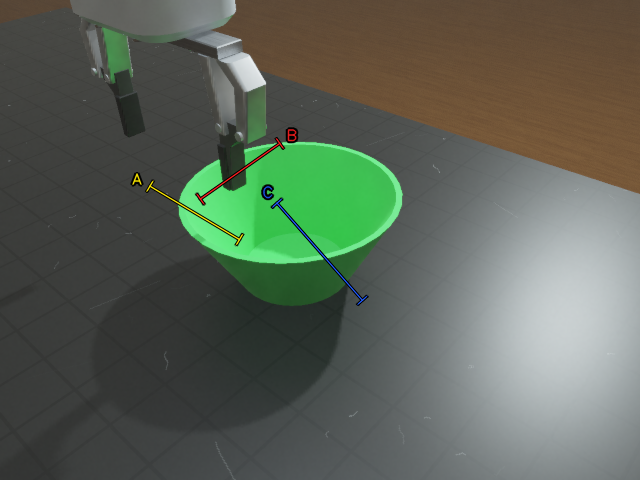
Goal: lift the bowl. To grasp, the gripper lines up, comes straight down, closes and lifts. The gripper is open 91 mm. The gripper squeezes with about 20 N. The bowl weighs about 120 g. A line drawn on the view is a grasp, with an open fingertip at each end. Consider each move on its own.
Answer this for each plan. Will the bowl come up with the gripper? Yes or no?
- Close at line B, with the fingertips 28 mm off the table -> No
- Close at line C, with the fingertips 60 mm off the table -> No
